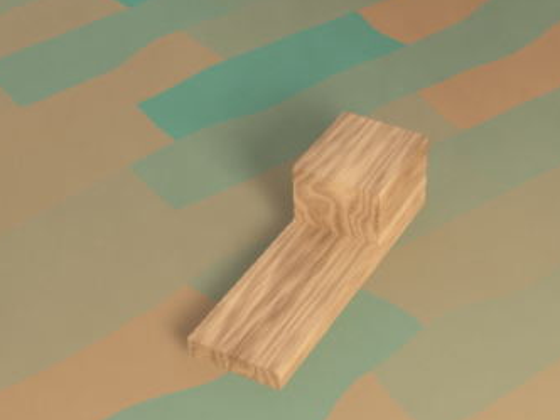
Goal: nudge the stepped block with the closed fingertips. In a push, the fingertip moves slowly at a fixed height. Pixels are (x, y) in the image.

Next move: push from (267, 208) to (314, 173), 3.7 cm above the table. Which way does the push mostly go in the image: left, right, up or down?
right

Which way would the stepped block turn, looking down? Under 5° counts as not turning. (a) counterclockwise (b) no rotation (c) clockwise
c
